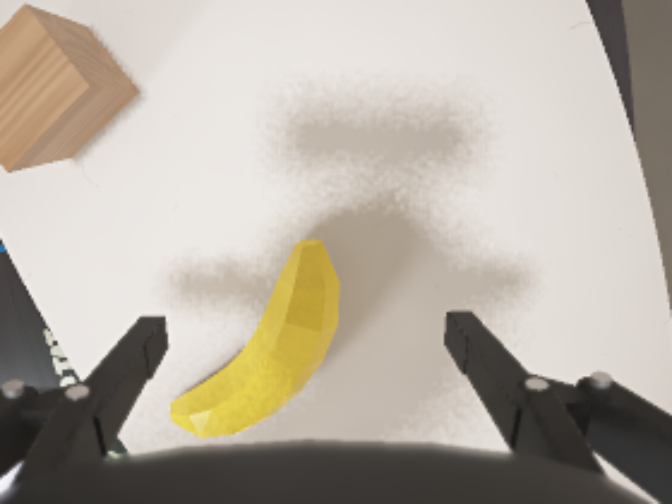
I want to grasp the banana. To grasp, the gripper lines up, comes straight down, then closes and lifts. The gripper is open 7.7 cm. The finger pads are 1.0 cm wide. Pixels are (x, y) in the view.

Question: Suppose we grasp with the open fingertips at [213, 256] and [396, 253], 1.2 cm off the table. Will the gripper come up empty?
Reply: Yes.
